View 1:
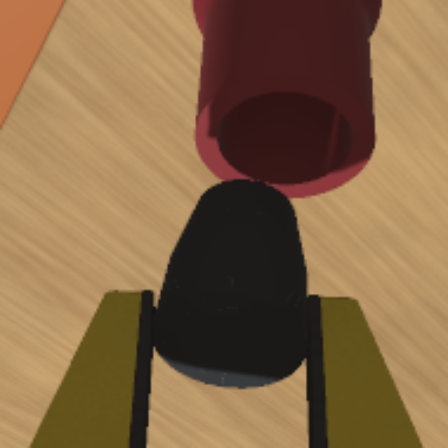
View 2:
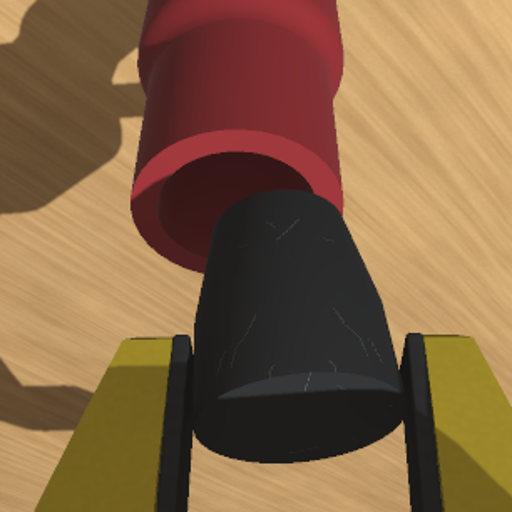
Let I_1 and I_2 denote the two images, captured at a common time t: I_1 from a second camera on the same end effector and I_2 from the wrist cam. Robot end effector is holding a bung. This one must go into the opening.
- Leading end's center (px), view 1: [245, 214]
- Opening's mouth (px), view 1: [284, 140]
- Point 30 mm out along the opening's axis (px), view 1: [282, 315]
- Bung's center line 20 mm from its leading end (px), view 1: [230, 327]
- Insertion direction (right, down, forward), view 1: [0.06, -0.73, 0.68]
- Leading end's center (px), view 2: [278, 233]
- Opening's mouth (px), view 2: [236, 211]
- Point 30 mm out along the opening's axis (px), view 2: [234, 432]
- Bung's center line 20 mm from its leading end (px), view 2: [298, 400]
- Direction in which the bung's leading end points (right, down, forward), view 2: [-0.10, -0.88, 0.46]
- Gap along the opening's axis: 9.3 mm
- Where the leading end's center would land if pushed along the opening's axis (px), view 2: [277, 174]
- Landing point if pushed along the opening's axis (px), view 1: [248, 166]

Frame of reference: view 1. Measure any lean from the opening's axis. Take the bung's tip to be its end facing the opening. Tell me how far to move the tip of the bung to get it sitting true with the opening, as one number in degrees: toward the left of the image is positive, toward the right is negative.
3.8°

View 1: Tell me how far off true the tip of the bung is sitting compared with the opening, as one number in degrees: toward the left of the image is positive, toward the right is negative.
-3.8°

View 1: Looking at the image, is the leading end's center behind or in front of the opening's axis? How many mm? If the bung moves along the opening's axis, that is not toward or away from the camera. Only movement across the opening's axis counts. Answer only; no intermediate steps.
Behind, 5.8 mm

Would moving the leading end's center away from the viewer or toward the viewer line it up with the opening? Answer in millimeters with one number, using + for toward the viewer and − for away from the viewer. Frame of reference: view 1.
5.8

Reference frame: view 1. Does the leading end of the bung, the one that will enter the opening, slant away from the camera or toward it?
away

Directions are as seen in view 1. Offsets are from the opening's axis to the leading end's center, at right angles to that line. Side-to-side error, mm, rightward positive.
-5.2 mm

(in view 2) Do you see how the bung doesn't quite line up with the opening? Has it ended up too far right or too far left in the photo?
It's ended up too far right.
